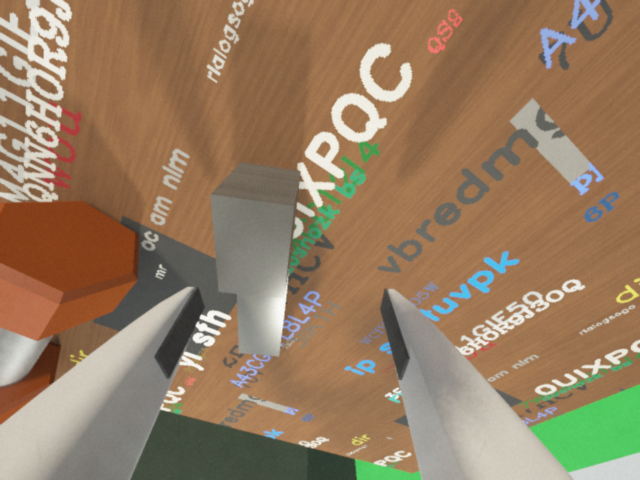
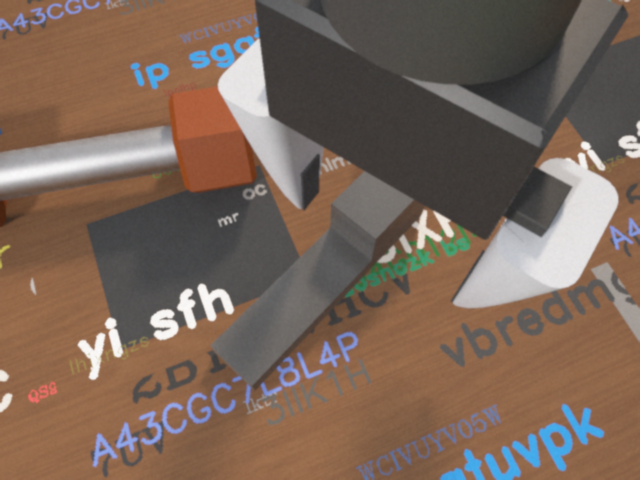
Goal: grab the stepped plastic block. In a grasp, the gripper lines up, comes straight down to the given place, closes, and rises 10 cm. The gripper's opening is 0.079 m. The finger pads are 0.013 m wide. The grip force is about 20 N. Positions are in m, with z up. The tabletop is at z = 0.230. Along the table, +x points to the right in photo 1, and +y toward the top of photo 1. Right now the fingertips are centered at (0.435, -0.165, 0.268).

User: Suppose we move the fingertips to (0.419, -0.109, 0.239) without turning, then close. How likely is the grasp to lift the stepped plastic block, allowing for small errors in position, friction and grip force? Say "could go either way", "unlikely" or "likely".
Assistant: could go either way
